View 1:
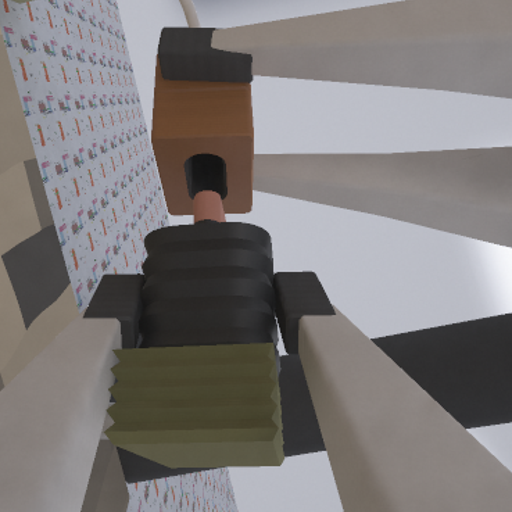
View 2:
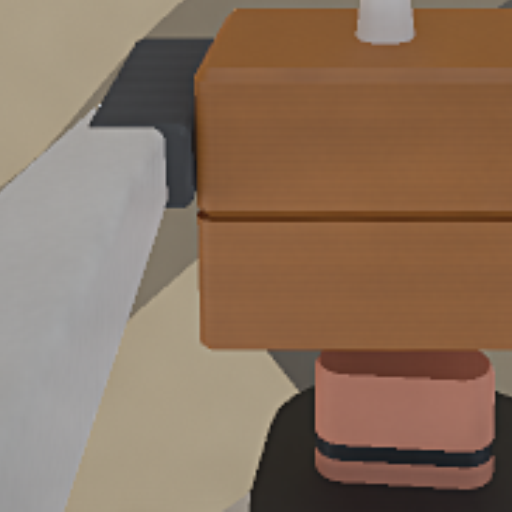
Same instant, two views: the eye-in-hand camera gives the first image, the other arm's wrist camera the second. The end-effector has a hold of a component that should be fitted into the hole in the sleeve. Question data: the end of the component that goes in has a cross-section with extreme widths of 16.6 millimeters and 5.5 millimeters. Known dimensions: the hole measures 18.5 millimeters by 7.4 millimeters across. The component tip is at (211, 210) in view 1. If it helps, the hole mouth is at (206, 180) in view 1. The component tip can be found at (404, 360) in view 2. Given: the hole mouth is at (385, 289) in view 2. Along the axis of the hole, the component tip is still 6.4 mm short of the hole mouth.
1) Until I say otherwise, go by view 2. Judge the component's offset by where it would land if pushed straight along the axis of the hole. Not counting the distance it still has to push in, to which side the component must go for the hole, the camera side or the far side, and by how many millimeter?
To the far side, 0.8 mm.
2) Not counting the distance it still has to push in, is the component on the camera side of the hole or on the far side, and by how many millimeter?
On the camera side, 0.8 mm.
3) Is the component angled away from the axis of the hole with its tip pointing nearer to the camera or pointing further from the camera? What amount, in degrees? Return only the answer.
0°
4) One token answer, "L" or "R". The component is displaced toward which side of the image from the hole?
R
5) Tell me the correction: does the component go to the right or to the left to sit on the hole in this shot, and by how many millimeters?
To the left, 1.7 millimeters
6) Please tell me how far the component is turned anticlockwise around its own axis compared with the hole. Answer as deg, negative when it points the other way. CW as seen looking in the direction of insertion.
5
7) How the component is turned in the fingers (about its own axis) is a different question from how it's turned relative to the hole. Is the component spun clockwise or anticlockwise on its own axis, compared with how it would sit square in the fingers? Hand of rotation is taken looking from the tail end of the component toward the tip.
anticlockwise
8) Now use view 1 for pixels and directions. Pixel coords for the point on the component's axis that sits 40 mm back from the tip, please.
(211, 413)
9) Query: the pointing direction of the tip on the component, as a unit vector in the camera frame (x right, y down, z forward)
[-0.01, -0.85, 0.53]
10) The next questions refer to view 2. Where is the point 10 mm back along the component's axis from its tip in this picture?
(403, 460)
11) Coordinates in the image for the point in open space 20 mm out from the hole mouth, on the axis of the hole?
(385, 490)
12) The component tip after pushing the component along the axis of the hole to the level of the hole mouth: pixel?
(404, 294)
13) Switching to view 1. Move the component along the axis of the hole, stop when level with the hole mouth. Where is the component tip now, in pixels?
(210, 184)
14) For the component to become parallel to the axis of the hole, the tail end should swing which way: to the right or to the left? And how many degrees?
0°
